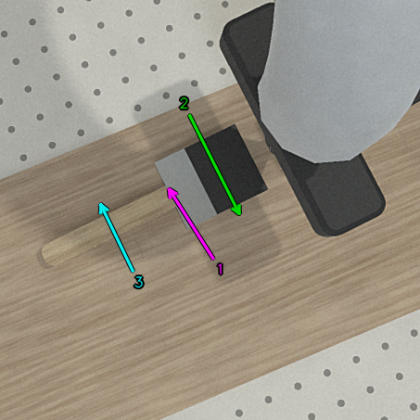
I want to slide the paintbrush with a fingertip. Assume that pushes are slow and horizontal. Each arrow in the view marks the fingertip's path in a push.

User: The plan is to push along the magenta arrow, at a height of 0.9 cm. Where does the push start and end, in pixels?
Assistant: From [213, 258] to [169, 189]

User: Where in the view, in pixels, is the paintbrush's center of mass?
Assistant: [173, 194]

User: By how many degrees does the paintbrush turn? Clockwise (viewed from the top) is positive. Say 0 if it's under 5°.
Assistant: 0
